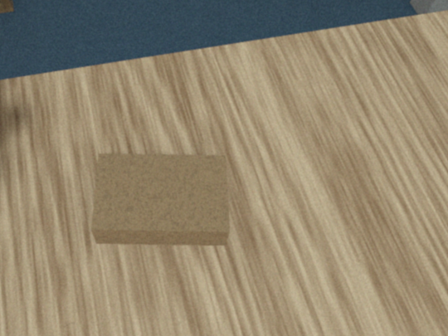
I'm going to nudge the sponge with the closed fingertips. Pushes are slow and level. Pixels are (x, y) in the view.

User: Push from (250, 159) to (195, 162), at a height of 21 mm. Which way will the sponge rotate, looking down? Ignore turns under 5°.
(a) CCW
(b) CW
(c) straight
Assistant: a
